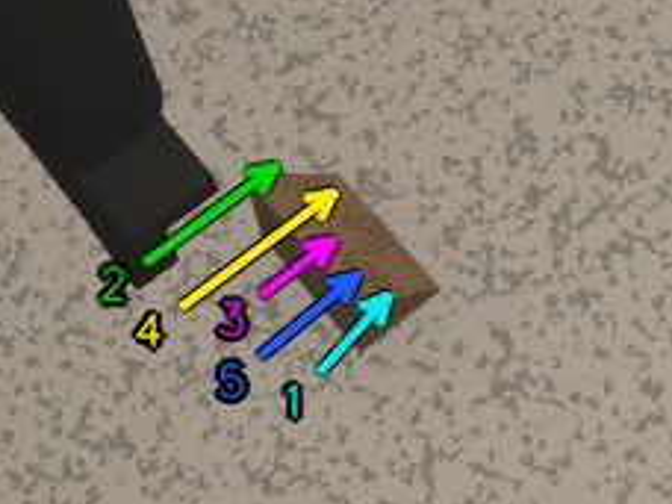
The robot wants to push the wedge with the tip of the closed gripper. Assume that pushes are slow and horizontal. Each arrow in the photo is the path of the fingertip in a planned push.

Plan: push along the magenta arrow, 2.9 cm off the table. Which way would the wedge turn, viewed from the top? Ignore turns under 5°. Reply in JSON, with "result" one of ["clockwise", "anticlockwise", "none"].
{"result": "none"}
